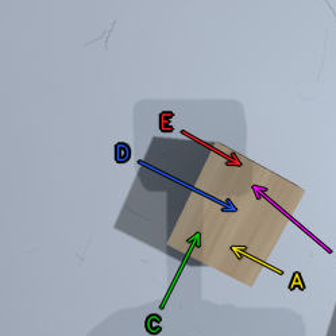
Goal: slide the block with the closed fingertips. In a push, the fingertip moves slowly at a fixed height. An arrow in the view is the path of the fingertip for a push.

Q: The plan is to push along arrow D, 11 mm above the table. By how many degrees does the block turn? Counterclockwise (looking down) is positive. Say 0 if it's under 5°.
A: 0
